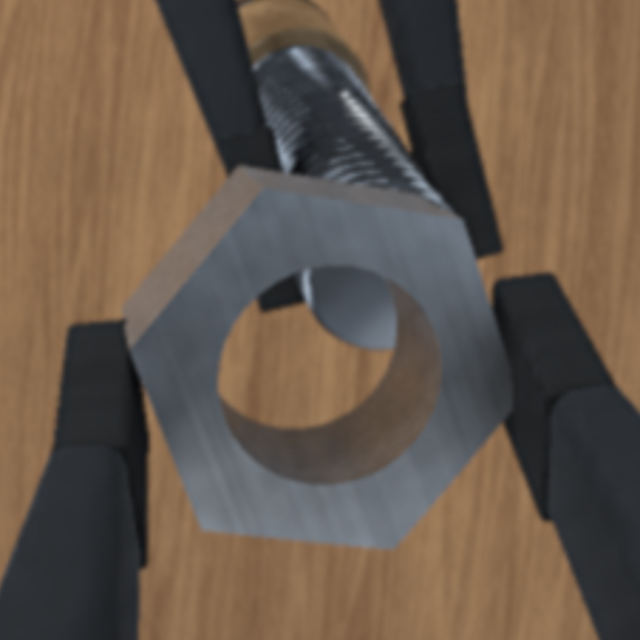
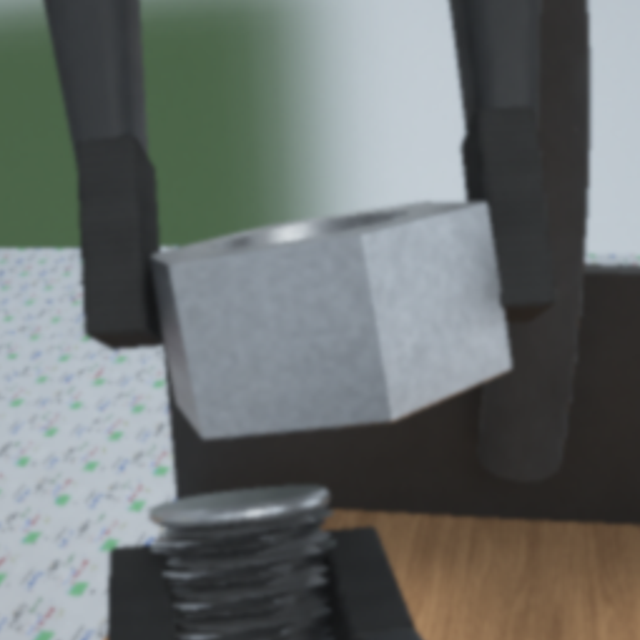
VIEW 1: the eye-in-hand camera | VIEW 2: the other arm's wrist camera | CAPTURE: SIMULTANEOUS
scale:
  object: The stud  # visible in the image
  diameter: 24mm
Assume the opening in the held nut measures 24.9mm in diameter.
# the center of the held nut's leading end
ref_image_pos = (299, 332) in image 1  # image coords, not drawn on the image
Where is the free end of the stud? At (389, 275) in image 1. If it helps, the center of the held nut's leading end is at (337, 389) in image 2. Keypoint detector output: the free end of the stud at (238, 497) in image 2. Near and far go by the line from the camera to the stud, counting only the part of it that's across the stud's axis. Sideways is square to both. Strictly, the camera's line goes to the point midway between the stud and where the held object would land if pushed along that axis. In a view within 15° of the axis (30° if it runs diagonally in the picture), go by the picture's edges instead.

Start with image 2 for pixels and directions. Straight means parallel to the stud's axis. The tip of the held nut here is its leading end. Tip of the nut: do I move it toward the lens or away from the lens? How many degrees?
Toward the lens, 11°
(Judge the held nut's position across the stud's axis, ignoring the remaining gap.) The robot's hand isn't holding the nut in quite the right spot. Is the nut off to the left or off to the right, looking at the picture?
It's off to the right.
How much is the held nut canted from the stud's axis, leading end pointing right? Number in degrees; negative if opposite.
3
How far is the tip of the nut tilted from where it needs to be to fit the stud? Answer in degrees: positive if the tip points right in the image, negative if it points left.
+3°
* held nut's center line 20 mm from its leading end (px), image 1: (331, 376)
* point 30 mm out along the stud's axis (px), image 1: (444, 380)
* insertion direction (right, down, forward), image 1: [-0.09, -0.29, 0.95]
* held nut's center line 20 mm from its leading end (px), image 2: (310, 232)
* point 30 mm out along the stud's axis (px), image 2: (210, 262)
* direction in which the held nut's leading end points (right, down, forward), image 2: [0.19, 0.97, 0.17]
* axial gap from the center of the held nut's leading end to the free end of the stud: 12.1 mm
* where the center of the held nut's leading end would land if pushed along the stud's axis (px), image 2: (348, 485)
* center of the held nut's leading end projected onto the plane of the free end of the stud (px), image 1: (285, 292)
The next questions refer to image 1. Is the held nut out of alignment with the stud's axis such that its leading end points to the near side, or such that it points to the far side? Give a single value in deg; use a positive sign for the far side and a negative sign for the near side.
10
